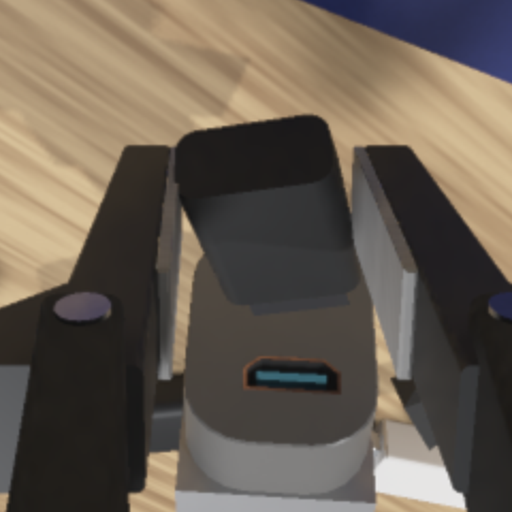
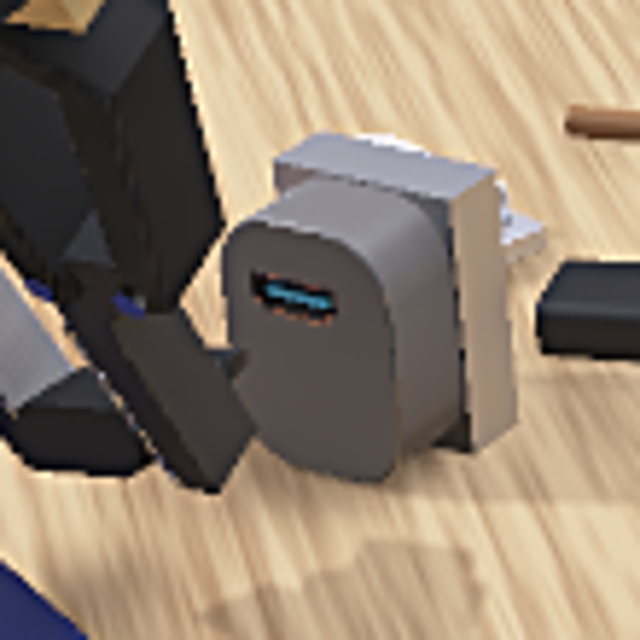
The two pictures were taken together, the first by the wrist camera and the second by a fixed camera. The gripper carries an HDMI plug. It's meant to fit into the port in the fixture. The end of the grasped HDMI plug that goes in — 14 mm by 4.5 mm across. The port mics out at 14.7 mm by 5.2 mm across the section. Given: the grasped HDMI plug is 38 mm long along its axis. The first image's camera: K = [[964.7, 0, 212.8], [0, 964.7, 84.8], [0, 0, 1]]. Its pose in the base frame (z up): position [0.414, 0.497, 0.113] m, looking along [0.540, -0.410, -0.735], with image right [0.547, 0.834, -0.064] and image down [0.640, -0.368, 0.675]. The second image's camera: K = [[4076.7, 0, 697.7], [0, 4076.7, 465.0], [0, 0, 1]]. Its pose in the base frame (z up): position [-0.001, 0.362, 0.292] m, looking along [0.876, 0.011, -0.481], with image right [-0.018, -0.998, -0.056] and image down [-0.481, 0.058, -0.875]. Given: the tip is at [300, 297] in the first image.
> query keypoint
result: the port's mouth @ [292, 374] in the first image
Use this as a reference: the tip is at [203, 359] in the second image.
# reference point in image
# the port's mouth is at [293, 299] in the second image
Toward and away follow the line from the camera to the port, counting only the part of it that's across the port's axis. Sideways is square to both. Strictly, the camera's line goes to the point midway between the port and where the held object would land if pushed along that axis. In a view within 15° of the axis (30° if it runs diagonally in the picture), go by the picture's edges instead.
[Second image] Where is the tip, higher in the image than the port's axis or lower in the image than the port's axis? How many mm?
0.0 mm
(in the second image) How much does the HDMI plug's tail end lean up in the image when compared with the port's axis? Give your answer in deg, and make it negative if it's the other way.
1
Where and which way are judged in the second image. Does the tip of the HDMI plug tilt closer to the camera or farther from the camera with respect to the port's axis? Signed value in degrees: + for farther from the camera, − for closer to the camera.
16
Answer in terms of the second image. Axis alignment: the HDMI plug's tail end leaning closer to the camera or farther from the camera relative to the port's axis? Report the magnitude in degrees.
Closer, 16°
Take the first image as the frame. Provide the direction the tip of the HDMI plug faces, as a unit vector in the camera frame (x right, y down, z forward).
[0.22, 0.60, 0.77]
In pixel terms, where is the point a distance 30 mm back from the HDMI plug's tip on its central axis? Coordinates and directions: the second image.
[103, 423]
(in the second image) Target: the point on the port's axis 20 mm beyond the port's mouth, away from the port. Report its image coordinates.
[208, 355]
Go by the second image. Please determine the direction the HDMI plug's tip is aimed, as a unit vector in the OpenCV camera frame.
[0.35, -0.31, 0.88]
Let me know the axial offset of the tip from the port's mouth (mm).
21.1 mm
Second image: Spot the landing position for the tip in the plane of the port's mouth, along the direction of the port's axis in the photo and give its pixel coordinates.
[293, 299]
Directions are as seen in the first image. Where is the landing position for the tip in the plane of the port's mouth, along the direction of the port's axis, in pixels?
[292, 374]
